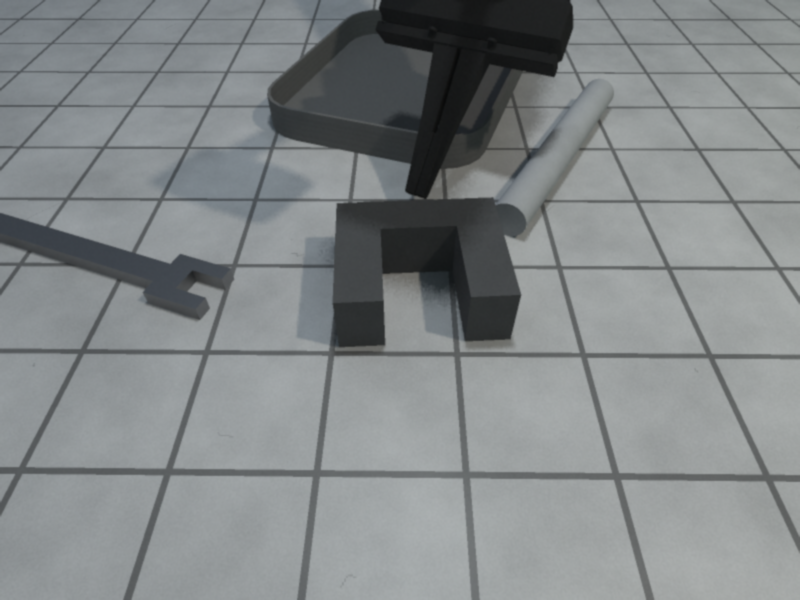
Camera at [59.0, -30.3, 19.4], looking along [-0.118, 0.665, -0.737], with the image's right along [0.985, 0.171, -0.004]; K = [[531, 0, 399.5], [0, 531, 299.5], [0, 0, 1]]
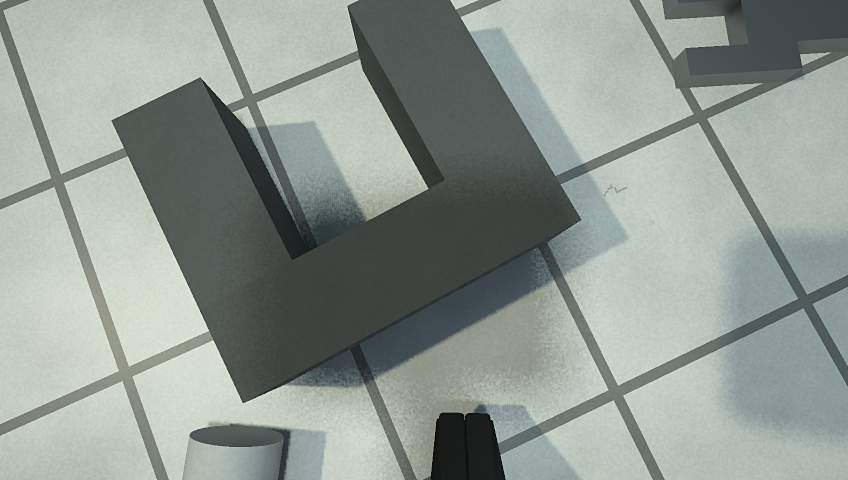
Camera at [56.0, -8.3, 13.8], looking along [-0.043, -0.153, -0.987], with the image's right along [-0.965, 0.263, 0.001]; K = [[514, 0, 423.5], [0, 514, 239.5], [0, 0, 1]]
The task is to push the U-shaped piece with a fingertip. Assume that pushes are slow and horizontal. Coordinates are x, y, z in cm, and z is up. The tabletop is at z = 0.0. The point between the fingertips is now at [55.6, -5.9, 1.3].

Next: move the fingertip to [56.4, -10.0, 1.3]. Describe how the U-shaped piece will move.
It slides along with almost no turn.
